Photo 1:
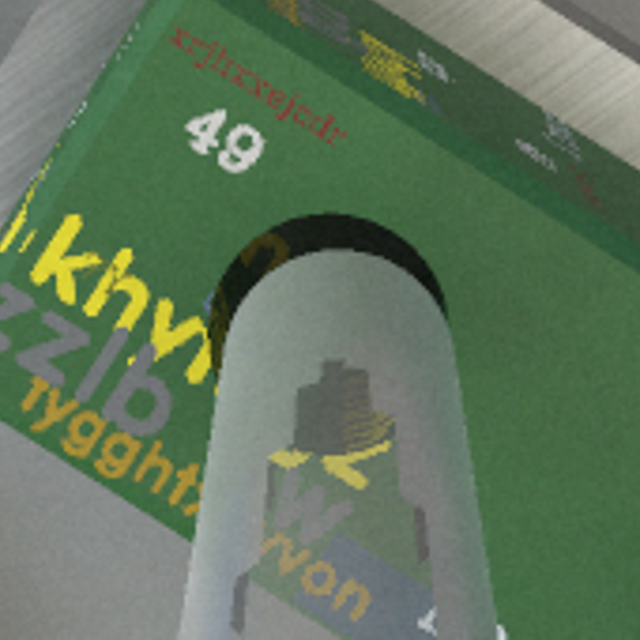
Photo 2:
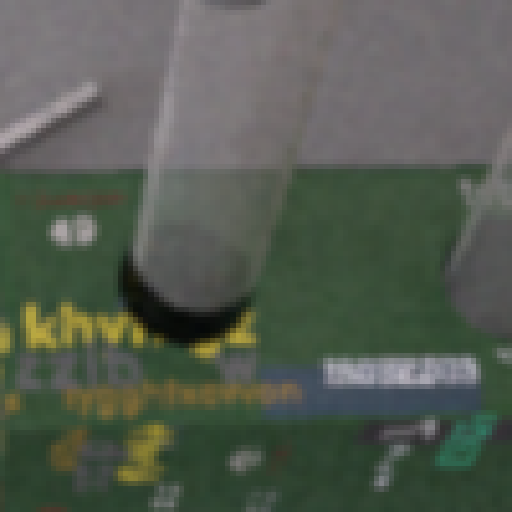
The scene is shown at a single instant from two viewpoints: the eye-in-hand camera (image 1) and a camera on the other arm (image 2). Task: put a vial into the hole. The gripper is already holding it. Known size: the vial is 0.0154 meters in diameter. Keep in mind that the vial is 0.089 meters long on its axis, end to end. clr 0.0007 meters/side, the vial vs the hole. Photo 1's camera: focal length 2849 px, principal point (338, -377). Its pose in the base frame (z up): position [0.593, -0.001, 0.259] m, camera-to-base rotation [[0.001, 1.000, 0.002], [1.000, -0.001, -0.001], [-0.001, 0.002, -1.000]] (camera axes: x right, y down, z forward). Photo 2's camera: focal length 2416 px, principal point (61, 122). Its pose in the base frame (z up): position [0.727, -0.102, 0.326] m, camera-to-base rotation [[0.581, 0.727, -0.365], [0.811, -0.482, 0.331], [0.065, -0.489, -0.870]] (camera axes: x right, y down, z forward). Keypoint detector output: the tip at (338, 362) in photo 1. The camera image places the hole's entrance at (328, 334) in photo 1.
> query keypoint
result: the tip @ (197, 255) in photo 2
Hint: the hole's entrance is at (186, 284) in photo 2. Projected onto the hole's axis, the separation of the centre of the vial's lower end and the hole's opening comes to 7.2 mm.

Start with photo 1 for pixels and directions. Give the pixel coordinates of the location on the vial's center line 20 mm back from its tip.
(338, 448)
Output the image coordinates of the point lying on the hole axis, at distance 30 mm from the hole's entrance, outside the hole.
(326, 463)
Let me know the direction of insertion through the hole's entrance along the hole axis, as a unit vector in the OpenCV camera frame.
[0.00, 0.00, 1.00]
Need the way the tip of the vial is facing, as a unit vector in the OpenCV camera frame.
[0.00, 0.00, 1.00]
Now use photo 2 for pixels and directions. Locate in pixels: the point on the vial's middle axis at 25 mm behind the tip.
(223, 154)
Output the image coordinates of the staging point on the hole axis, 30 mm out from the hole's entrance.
(216, 167)
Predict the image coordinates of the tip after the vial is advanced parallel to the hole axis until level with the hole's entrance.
(191, 281)
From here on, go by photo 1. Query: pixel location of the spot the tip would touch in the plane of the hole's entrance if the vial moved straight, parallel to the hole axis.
(338, 334)
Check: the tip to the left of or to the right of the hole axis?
Right
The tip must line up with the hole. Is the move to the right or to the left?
Left
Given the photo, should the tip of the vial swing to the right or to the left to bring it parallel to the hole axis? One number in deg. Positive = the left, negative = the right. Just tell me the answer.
0
